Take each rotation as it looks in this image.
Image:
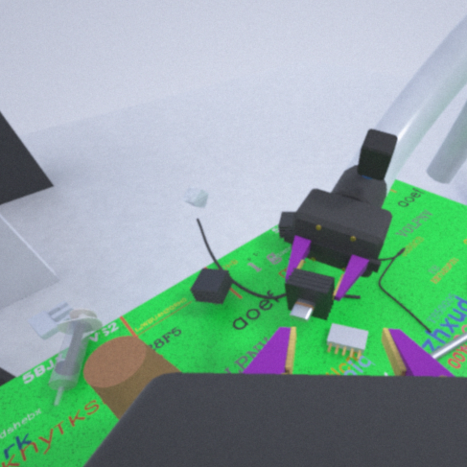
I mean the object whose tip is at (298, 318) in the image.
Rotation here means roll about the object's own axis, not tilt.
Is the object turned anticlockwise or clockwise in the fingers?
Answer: Anticlockwise
